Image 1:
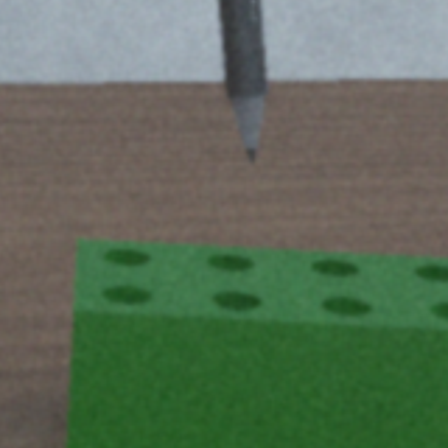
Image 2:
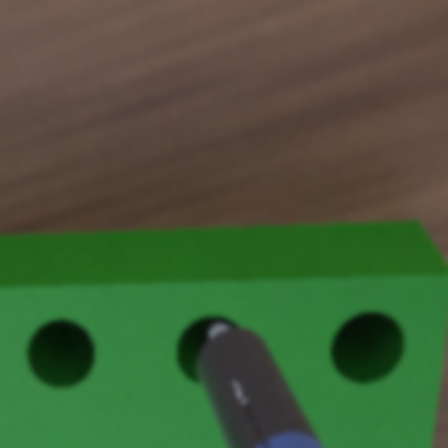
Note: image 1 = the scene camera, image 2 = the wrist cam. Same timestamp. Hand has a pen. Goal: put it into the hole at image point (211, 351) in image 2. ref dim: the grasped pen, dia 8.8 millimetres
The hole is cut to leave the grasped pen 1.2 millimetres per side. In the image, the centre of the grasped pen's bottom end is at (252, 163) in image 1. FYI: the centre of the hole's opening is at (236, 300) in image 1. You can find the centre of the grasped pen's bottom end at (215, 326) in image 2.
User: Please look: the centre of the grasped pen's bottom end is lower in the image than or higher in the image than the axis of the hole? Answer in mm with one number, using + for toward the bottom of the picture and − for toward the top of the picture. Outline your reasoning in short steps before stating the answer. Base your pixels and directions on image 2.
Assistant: Leading end at (215, 326), hole at (211, 351)
Gap along the axis ≈ 35.1 mm
Pushed straight in, it lands at (216, 267)
Its miss has a component of 84.0 px toward the top of the picture
Scale that way ≈ 6.64 px/mm
Offset = 84.0 / 6.64 = 12.7 mm
So: -12.7
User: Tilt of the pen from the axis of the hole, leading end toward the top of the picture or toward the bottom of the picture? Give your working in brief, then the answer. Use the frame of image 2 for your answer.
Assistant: Leading end at (215, 326)
30 mm back along its center line: (255, 410)
If it were straight, that would be at (215, 394)
The difference has a component of 14.9 px toward the bottom of the picture
At about 8.87 px/mm, that's 14.9 / 8.87 = 1.7 mm
Its tail end leans asin(1.7 / 30) = 3° that way, so its leading end points toward the top of the picture
So: up
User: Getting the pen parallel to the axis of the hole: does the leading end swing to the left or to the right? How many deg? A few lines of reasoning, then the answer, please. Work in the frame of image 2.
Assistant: Leading end at (215, 326)
30 mm back along its center line: (255, 410)
If it were straight, that would be at (215, 394)
The difference has a component of 42.3 px to the right
At about 9.05 px/mm, that's 42.3 / 9.05 = 4.7 mm
Its tail end leans asin(4.7 / 30) = 9° that way, so its leading end points to the left
So: right, 9°
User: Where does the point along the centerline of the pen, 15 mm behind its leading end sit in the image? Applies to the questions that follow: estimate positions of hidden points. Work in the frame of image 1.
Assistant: (246, 91)
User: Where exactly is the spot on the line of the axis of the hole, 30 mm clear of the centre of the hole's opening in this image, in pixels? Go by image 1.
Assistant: (247, 168)
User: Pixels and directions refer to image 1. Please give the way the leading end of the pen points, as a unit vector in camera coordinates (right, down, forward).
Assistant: [0.09, 0.95, 0.29]
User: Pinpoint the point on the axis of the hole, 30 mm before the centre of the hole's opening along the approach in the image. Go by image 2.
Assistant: (210, 409)
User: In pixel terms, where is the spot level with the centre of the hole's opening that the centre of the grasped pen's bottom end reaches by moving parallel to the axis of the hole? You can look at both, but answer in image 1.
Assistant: (239, 322)
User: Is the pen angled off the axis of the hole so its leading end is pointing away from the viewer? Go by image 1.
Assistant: no
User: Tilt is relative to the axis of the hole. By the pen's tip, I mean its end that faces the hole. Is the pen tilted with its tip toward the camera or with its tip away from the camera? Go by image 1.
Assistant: It's tilted 3° with its tip toward the camera.
